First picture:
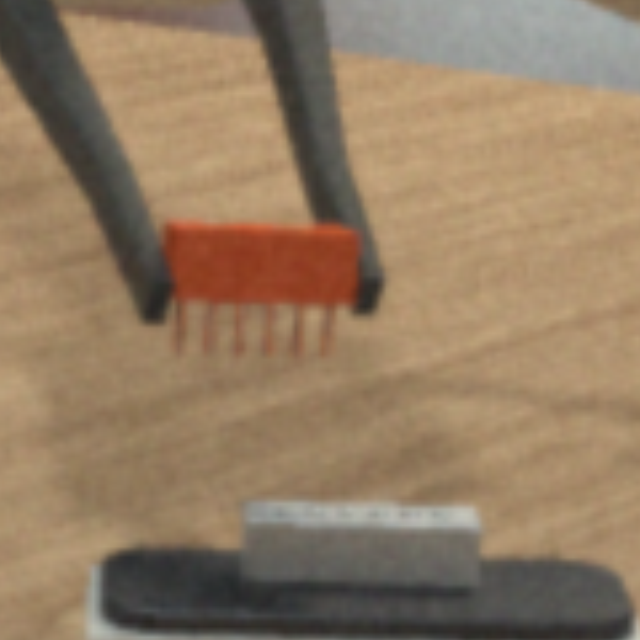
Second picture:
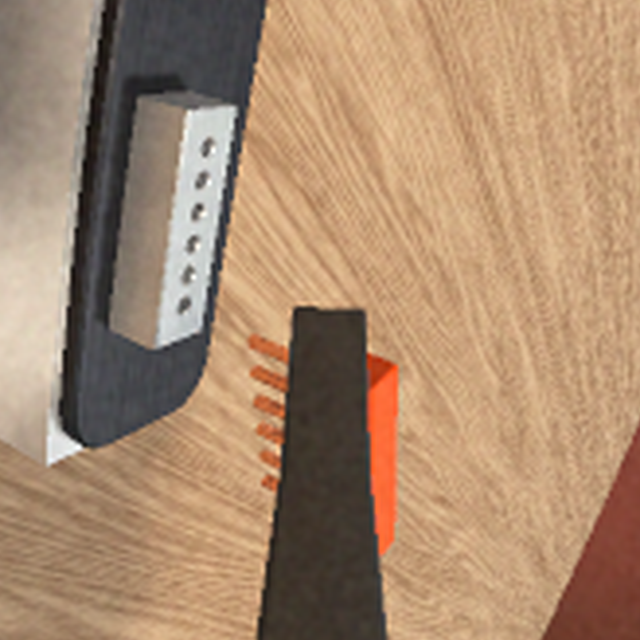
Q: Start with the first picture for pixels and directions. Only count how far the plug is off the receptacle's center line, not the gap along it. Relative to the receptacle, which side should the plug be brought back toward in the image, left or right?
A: Right
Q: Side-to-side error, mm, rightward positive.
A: -19 mm
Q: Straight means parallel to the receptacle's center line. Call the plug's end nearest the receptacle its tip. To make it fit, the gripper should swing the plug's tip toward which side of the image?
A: Right
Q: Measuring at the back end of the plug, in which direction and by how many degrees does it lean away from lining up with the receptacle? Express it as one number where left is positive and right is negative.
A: -2.3°
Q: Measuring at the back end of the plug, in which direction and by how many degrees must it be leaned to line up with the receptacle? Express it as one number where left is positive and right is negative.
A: +2.3°
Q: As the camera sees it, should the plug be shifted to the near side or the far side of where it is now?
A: the near side
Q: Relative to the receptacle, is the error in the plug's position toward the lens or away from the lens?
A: Away from the lens
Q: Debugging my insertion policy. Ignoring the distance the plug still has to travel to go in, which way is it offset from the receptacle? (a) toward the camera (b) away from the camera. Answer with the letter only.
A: b
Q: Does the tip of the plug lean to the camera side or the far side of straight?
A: It leans to the camera side, by 4.6°.
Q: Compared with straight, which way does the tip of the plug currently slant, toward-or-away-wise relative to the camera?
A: Toward the camera
